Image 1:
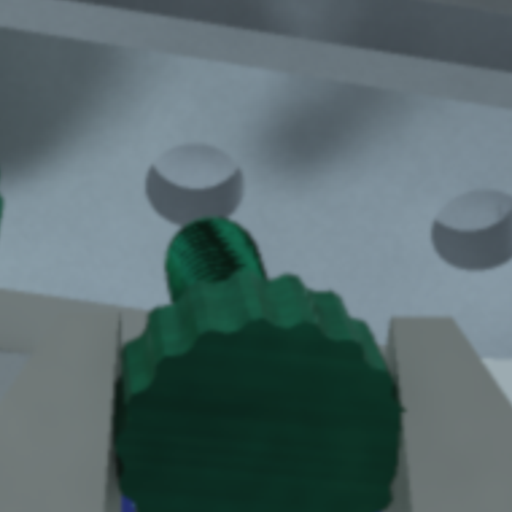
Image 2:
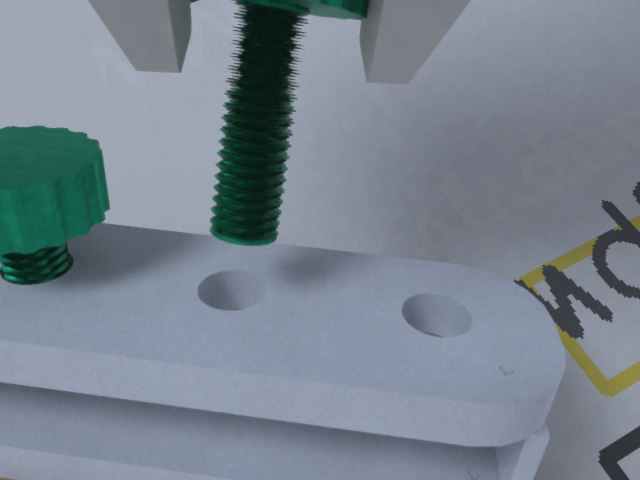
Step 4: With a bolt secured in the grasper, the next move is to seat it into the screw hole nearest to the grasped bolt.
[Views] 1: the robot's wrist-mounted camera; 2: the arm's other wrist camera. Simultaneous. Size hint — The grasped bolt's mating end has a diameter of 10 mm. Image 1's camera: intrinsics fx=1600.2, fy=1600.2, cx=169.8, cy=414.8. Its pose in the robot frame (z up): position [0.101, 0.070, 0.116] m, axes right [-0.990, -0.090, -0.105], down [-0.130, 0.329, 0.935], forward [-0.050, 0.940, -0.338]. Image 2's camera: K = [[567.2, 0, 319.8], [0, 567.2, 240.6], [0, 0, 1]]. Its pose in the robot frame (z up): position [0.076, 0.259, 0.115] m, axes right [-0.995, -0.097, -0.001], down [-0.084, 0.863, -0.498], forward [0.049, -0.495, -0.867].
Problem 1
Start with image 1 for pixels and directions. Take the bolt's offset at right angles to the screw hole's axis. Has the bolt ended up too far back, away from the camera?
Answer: Yes

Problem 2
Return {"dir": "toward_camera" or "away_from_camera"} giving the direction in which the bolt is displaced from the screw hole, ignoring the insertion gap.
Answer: {"dir": "away_from_camera"}

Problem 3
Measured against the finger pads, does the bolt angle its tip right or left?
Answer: left

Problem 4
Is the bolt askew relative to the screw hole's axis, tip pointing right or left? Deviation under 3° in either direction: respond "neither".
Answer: left

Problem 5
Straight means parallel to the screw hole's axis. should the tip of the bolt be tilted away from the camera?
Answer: no

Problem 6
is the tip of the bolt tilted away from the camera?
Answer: yes
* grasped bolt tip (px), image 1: [211, 259]
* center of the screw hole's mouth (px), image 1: [194, 186]
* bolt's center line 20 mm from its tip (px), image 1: [233, 343]
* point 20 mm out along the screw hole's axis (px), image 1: [191, 298]
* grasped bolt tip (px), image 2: [243, 235]
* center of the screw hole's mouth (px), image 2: [232, 289]
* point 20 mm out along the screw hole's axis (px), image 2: [230, 170]
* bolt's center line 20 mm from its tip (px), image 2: [261, 92]
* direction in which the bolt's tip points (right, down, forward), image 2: [-0.16, 0.94, 0.30]
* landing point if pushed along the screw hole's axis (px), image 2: [243, 296]
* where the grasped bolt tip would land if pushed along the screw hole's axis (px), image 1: [212, 200]
